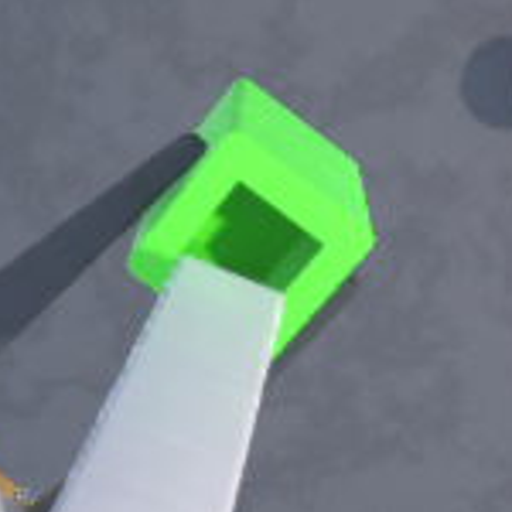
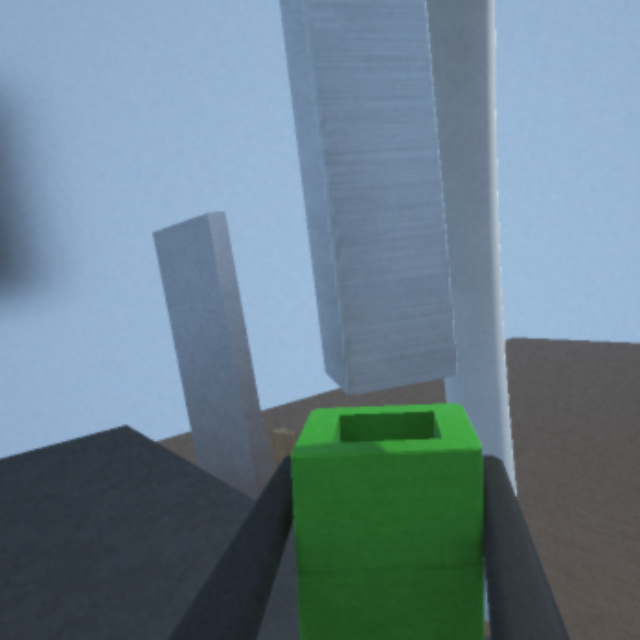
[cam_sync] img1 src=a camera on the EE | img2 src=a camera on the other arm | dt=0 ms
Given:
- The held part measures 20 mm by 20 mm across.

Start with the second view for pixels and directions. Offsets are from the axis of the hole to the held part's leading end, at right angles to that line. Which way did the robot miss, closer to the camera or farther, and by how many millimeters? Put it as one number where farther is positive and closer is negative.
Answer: -10.3 mm

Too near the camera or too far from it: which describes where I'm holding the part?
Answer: Too near the camera.

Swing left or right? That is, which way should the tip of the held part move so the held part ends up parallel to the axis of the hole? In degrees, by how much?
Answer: left, 4 degrees

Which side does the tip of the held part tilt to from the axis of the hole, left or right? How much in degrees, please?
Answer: right, 4 degrees

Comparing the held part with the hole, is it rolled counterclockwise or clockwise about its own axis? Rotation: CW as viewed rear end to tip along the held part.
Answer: counterclockwise

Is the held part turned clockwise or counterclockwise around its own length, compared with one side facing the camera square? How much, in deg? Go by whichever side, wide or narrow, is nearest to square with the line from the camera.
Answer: counterclockwise, 16 degrees

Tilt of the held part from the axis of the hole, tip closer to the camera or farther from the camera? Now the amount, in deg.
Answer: farther, 3 degrees

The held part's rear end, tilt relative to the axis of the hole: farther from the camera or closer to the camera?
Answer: closer
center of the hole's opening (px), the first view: (248, 253)
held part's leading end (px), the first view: (214, 322)
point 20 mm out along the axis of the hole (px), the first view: (245, 292)
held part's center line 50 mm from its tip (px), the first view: (163, 457)
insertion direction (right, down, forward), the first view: [0.10, -0.40, 0.91]
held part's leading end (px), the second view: (388, 372)
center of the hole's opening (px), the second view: (387, 425)
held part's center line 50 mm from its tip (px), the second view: (358, 85)
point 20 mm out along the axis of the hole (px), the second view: (384, 326)
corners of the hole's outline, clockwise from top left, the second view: (339, 414), (433, 411), (442, 438), (331, 443)
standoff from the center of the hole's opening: 12.8 mm
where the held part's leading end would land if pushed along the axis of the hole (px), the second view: (390, 440)
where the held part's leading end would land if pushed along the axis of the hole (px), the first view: (217, 296)

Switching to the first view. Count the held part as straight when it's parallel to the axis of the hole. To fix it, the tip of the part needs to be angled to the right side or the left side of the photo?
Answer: It needs to be angled to the left side.

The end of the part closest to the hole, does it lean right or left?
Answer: It leans right.

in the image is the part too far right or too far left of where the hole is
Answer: too far left

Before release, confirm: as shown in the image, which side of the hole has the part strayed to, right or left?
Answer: Left
